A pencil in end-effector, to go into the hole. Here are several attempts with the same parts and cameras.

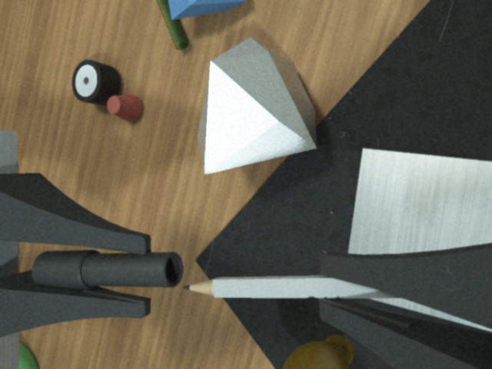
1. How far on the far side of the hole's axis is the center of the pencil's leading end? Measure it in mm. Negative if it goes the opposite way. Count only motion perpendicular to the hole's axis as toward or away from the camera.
2
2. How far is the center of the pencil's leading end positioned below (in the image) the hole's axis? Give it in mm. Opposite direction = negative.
7

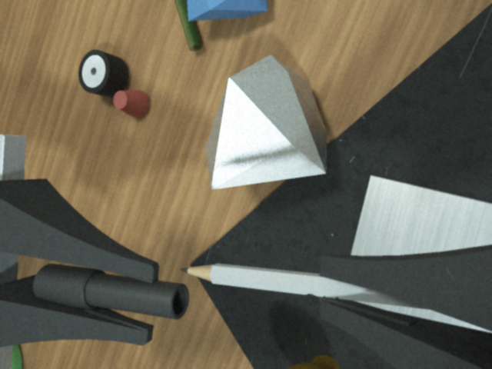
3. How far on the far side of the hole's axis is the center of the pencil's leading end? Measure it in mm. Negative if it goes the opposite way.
-4
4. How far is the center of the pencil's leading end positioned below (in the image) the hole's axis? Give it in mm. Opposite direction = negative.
-11
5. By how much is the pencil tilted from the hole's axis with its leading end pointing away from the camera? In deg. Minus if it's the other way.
0

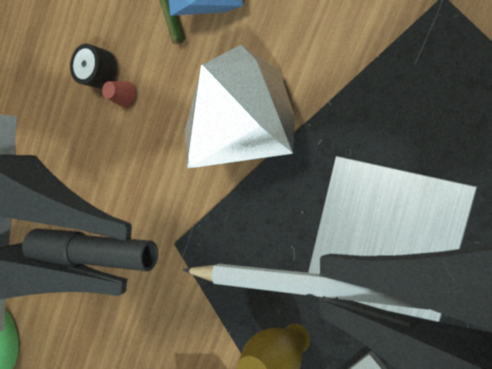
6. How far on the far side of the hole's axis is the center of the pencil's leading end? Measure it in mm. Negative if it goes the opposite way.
-13
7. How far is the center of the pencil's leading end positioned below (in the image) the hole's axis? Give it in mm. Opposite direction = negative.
4
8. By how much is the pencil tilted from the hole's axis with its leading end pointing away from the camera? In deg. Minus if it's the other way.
2

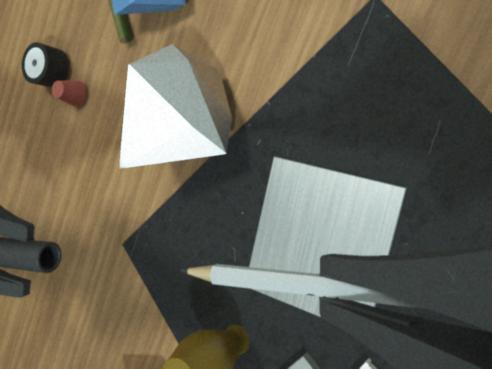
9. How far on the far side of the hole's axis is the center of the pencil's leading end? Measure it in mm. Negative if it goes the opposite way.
2
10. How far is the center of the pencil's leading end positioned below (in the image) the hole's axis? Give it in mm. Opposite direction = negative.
-1
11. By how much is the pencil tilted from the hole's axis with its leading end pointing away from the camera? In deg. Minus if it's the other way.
0

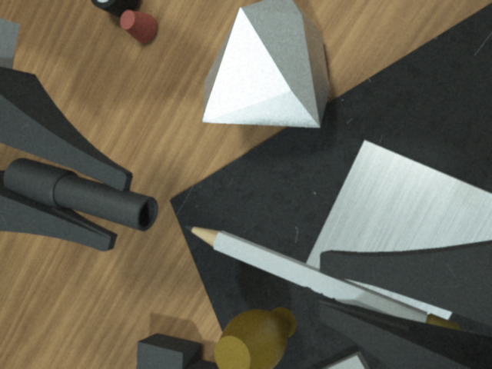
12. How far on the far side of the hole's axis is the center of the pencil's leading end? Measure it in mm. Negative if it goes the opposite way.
5
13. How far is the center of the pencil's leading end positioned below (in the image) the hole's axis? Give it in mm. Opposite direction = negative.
0
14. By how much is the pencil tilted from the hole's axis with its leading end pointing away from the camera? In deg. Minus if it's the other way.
-1
